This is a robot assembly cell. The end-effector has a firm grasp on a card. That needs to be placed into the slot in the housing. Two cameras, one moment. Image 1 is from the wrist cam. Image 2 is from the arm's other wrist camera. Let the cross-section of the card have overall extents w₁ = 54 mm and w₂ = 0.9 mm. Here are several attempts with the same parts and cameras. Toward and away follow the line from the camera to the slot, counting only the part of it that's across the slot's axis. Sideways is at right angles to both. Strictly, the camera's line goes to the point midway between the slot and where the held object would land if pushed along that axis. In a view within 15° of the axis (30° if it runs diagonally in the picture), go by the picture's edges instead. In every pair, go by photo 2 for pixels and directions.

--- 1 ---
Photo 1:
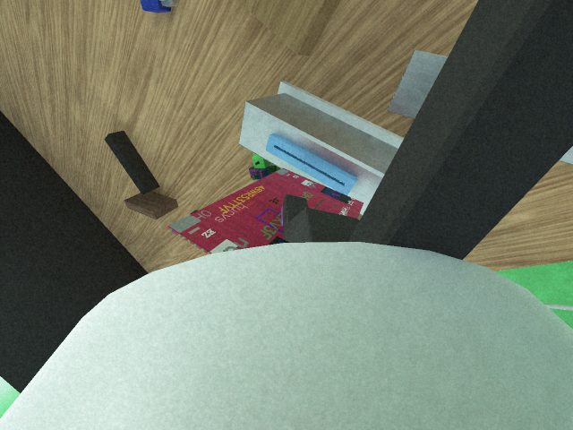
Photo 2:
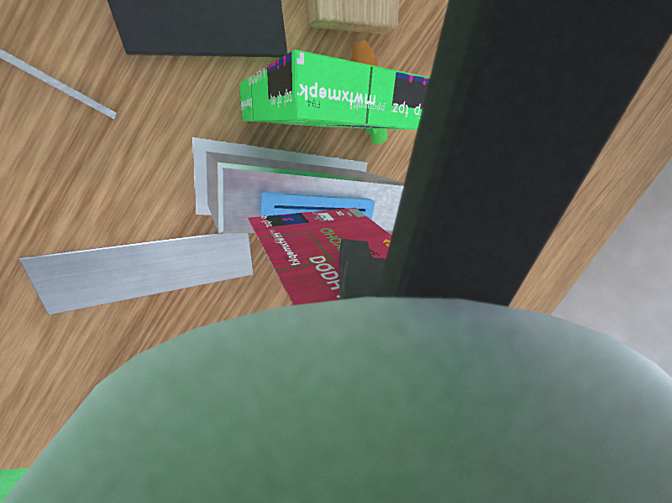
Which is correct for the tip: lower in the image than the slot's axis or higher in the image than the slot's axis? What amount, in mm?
3.4 mm higher
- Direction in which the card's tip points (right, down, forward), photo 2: [-0.46, -0.52, 0.72]

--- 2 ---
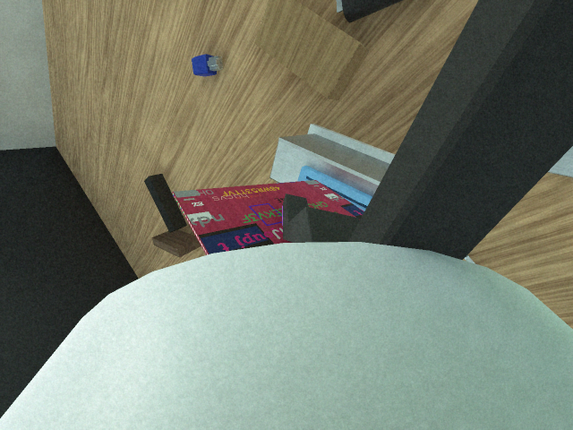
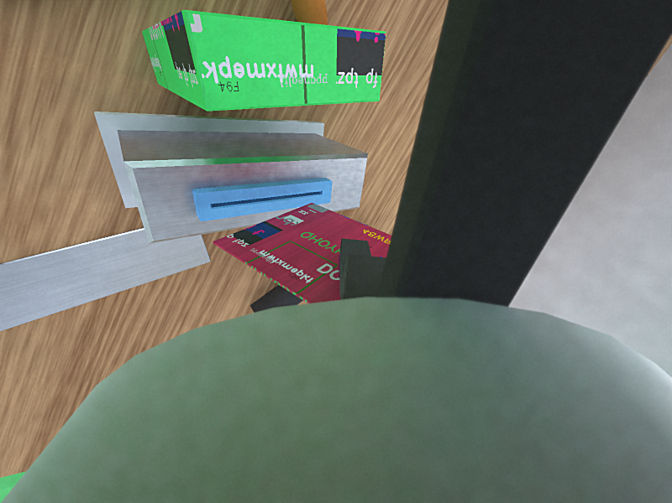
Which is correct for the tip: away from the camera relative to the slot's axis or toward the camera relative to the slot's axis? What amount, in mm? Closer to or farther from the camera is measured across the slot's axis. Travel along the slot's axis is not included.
2.2 mm toward
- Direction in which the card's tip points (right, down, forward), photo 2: [-0.80, -0.40, 0.44]
